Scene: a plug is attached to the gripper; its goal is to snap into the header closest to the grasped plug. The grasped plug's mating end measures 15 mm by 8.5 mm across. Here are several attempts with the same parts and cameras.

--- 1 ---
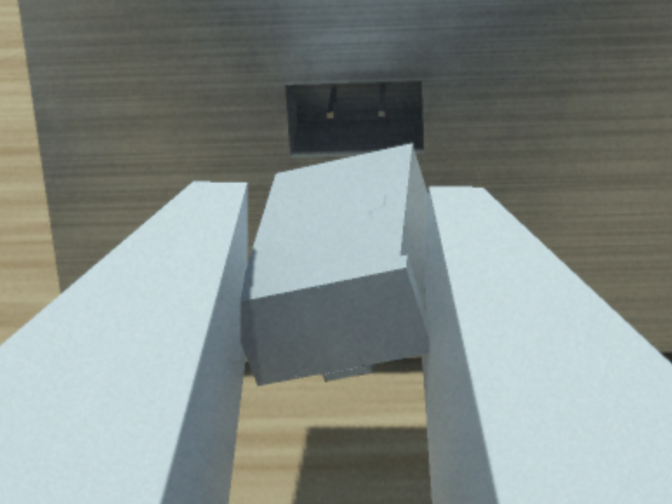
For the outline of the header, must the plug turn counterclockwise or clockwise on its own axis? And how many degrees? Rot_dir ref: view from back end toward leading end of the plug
13 deg clockwise
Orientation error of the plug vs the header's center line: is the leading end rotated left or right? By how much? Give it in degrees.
3 deg right

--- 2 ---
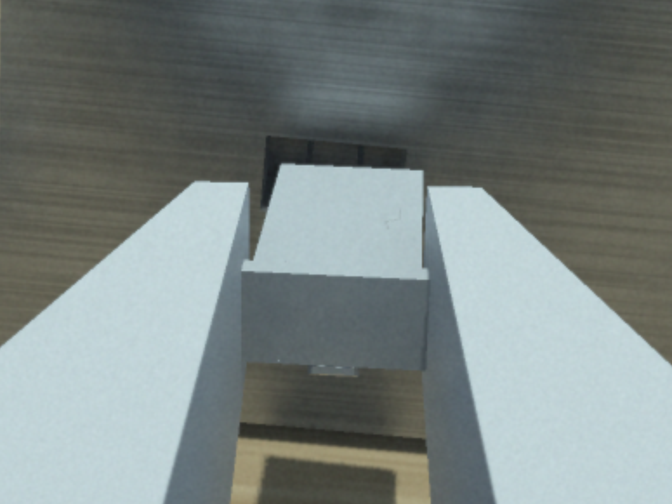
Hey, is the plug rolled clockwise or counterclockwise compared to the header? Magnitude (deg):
4 deg counterclockwise
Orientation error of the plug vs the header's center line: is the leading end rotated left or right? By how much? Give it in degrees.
2 deg right

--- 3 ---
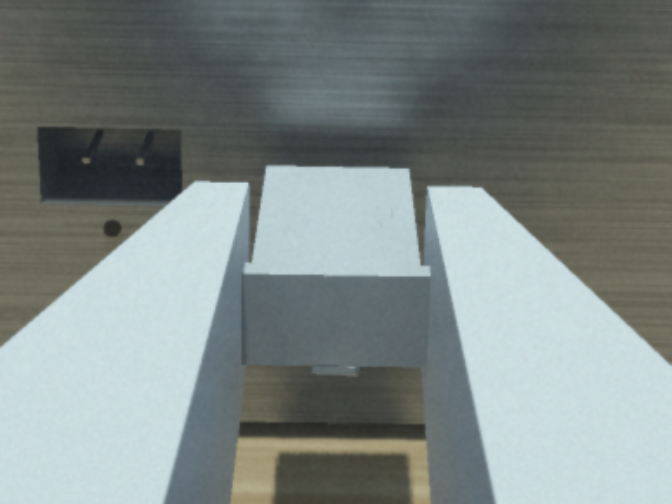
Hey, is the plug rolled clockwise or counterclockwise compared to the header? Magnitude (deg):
0 deg
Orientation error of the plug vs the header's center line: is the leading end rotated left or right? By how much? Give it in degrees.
0 deg

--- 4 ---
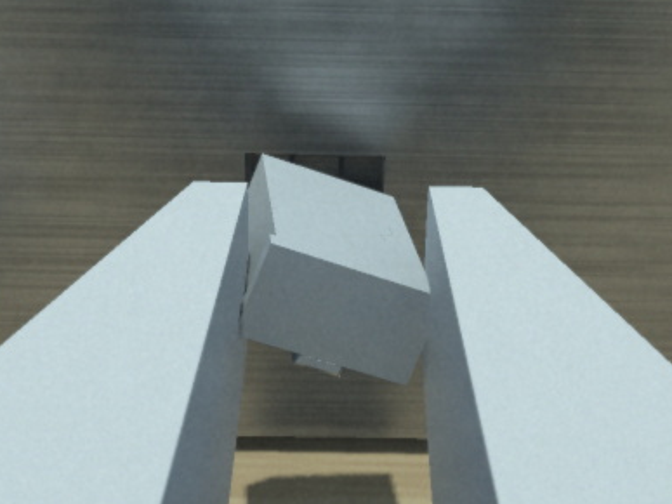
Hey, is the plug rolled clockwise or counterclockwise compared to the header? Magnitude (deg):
21 deg clockwise
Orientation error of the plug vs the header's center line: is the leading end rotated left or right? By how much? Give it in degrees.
7 deg left

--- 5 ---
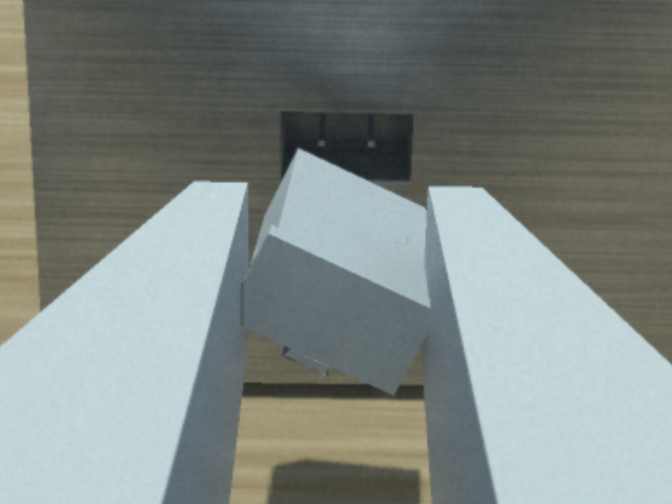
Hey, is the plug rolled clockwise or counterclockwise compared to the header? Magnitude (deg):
24 deg clockwise
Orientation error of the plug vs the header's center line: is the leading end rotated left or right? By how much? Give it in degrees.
2 deg right

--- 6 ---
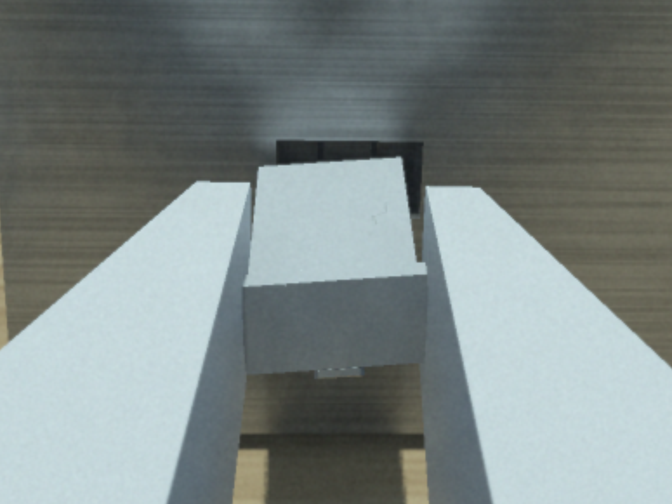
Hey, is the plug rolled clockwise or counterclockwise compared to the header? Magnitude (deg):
5 deg counterclockwise
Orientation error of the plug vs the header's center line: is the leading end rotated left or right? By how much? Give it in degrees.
0 deg

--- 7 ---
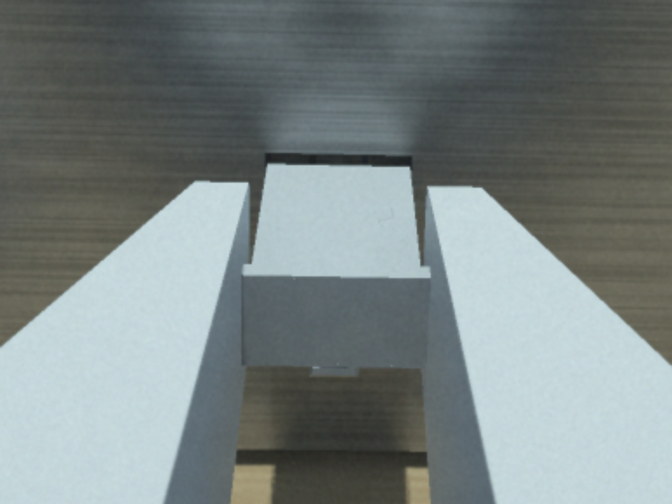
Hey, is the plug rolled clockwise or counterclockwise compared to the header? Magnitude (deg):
0 deg
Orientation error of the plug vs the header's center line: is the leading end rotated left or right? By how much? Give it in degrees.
0 deg
